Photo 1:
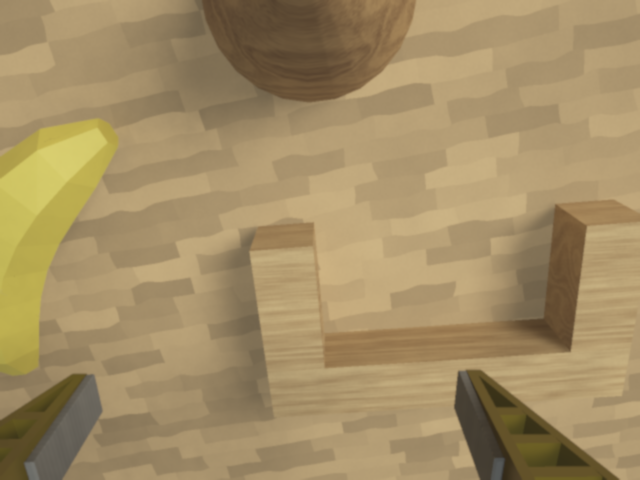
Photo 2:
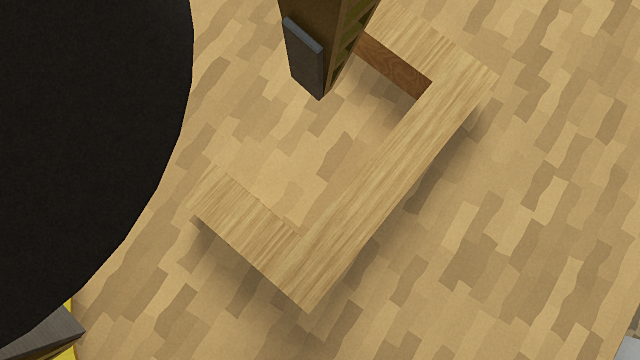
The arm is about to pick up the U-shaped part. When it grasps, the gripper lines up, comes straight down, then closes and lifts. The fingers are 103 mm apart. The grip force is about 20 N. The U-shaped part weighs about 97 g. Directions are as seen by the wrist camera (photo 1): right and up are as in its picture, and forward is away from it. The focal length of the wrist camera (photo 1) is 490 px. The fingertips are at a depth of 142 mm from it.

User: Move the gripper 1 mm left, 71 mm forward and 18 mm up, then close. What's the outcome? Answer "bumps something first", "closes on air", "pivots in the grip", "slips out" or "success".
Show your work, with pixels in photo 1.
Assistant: Open fingertips: (171, 301) and (408, 298)
Their height above the table: 7 mm
Way in: clear.
The fingers overlap it by 20 mm from their tips.
Width at the pads: 24 mm
Once gripped, the pads press on it head-on.
Weight: about 97 g
Center of mass: (439, 332), 65 mm horizontally from the middle of where it's gripped
The pads can hold that.
Answer: success
